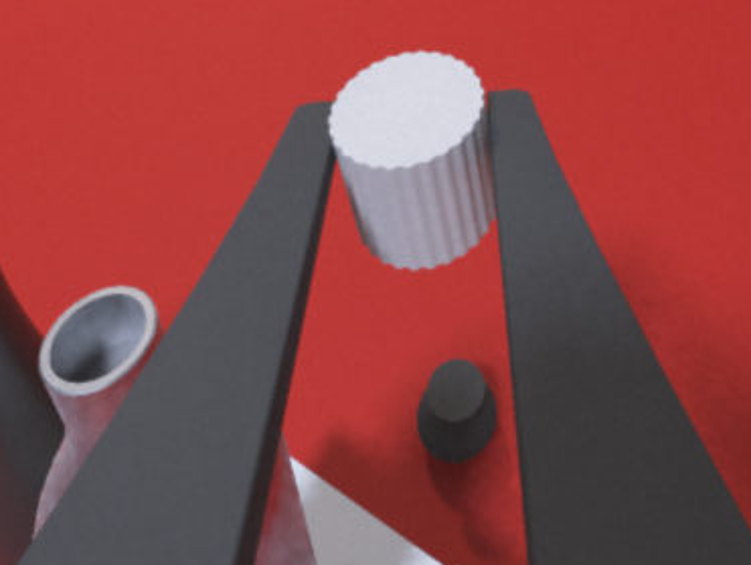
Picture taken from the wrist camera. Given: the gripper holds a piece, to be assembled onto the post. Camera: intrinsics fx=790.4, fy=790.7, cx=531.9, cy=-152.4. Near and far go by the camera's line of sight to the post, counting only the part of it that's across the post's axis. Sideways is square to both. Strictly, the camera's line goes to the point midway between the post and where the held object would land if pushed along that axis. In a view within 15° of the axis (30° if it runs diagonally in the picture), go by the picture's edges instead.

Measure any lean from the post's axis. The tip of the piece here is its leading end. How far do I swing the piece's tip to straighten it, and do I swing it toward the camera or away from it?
4°, away from the camera

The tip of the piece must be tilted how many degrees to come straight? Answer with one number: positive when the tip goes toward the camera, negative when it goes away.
-4°

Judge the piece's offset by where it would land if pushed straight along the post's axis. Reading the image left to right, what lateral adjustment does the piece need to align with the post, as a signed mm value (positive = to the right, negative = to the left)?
-39.2 mm

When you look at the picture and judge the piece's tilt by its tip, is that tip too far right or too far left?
The tip is too far right.

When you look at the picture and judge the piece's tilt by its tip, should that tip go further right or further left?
The tip should go further left.

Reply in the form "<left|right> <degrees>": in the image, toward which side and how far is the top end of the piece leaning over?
left 5
